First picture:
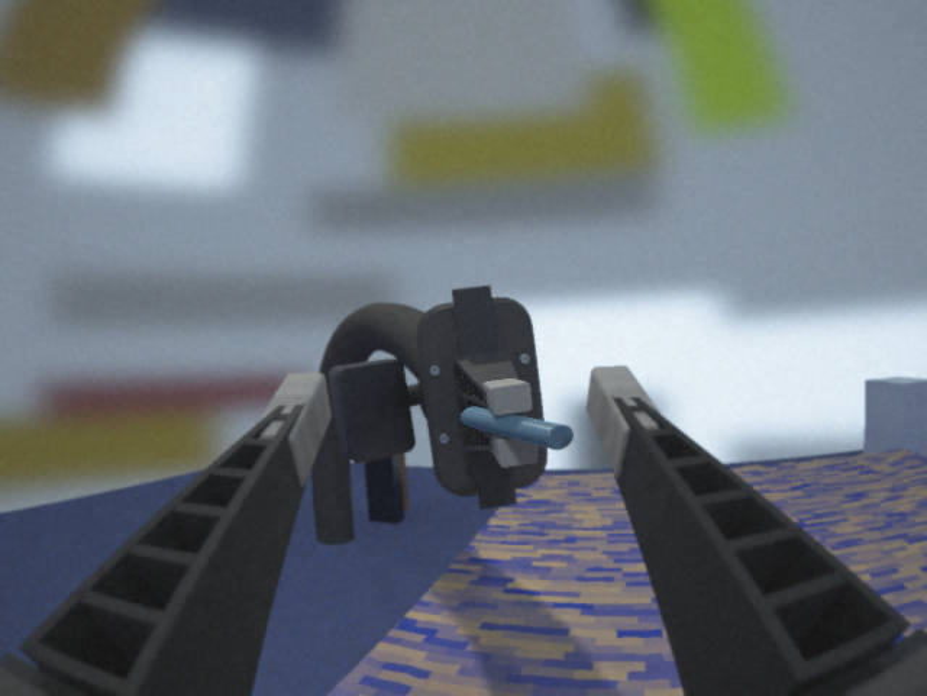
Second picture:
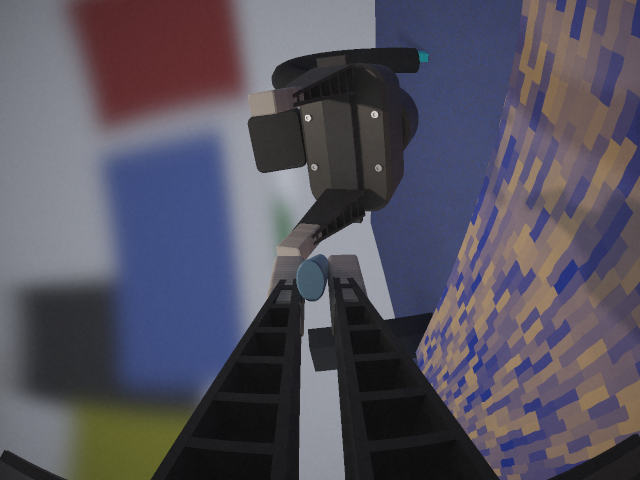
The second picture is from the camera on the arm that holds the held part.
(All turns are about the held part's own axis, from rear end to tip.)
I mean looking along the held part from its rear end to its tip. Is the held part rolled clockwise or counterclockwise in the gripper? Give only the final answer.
Counterclockwise
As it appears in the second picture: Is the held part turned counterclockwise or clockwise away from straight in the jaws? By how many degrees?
Counterclockwise, 5.0 deg
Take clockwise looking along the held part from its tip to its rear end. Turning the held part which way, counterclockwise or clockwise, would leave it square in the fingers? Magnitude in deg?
Counterclockwise, 5.0 deg
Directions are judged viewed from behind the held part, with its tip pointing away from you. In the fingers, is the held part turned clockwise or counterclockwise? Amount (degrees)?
Counterclockwise, 5.0 deg
